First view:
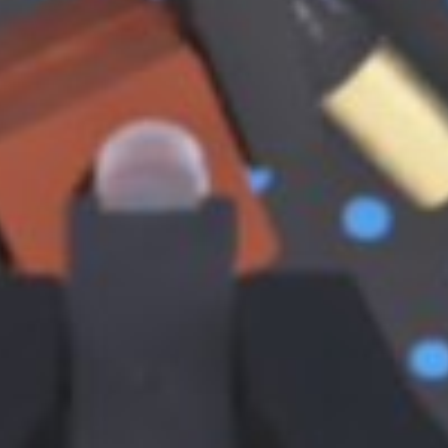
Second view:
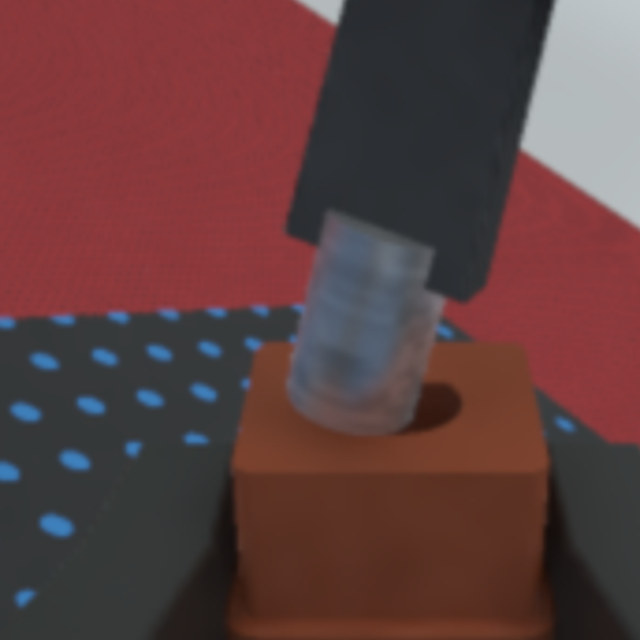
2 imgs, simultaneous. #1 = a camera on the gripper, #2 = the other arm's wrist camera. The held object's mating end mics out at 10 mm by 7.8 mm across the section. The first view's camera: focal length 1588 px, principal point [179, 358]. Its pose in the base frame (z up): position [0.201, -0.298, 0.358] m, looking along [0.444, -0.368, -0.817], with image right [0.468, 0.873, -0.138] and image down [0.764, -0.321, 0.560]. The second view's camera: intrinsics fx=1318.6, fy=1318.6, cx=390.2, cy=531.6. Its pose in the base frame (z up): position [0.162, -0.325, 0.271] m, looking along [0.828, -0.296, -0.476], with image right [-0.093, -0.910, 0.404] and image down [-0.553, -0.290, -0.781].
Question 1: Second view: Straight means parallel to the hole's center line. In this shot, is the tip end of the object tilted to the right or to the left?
It's tilted to the left.

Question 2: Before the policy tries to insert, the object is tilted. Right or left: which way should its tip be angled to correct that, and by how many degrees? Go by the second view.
Right, 14 degrees

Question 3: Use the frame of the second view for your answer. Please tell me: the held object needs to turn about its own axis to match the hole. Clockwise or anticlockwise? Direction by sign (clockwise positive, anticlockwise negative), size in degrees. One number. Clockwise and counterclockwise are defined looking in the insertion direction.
-22

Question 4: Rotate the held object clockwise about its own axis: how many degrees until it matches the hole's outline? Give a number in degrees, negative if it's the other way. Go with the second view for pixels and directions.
-22

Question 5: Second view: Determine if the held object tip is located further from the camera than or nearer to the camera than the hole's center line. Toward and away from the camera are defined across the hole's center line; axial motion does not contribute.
nearer

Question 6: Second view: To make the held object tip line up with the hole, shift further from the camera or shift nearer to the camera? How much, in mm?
further, 2.9 mm

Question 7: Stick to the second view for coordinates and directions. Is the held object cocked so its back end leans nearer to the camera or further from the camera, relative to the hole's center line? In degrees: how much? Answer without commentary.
nearer, 1°

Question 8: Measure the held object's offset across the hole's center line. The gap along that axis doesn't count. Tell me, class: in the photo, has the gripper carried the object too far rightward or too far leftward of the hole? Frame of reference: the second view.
It has carried it too far leftward.

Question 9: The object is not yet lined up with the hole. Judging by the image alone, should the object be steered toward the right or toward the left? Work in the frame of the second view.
Toward the right
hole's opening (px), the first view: [129, 208]
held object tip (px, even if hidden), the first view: [150, 170]
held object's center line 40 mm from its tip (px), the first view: [151, 388]
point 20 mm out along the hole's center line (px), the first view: [180, 286]
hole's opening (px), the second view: [390, 400]
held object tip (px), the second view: [348, 403]
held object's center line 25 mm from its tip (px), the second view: [430, 80]
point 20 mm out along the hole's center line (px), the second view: [390, 148]
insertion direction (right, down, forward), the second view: [0.00, 0.85, 0.53]
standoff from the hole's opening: 1.2 mm
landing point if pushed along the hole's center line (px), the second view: [349, 417]
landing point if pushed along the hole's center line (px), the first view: [148, 166]
